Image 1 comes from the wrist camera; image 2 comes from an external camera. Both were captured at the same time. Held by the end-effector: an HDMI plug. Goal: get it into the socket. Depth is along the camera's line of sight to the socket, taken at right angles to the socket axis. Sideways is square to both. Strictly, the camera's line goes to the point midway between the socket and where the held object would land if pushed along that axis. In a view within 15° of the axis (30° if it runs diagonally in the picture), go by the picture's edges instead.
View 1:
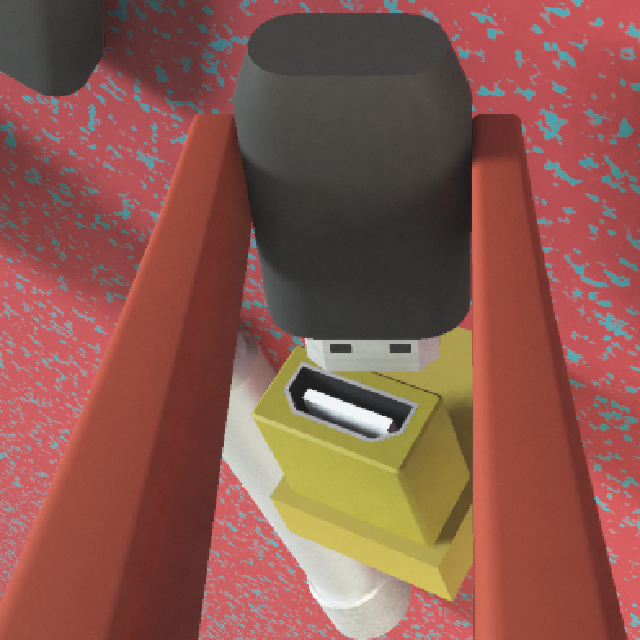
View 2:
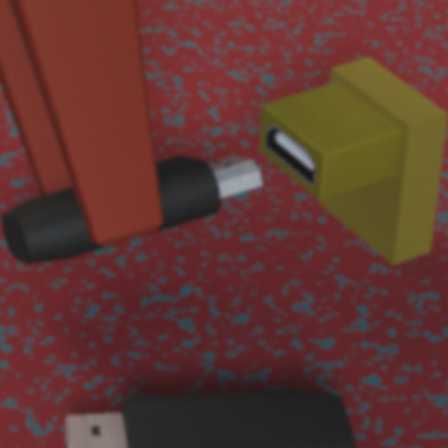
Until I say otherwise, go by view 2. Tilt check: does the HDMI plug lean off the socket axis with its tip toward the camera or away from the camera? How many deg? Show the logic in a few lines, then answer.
If it were straight, the HDMI plug would be seen about 60° from end-on
It's seen about 71° from end-on
Its rear end leans 71 - 60 = 11° away from the camera, so its tip points toward the camera
So: toward, 11°
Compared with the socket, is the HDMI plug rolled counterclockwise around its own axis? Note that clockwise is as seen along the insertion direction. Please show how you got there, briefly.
Across its tip, its midline runs from (243, 157) to (249, 181)
Matched to the socket, that would run from (246, 159) to (246, 179)
So it's rolled about 28° counterclockwise
So: yes
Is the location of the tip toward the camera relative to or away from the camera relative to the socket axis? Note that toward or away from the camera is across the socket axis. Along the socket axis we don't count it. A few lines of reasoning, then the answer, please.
View 2: tip at (246, 169), socket at (290, 152)
View 1: tip at (373, 354), socket at (345, 405)
Let g be the gap along the axis, d the offset away from view 2's camera, and s the offset downward in view 2
s ≈ 0.5 mm
In view 2 it looks 8.4 mm out along the axis: 0.86 g + 0.52 d = 8.4
In view 1 it looks 4.9 mm across the axis (right is positive): 0.97 d + 0.23 s = 4.9
Solving: g = 6.8 mm, d = 4.9 mm
So: away
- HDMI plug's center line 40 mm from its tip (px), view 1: (350, 77)
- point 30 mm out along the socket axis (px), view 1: (267, 233)
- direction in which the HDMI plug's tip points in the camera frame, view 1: [0.00, 0.71, 0.71]
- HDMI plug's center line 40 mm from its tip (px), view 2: (35, 232)
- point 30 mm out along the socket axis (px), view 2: (146, 198)
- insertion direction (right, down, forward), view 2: [0.83, -0.23, 0.50]
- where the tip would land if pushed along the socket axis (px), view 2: (277, 159)
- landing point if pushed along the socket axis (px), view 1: (387, 389)
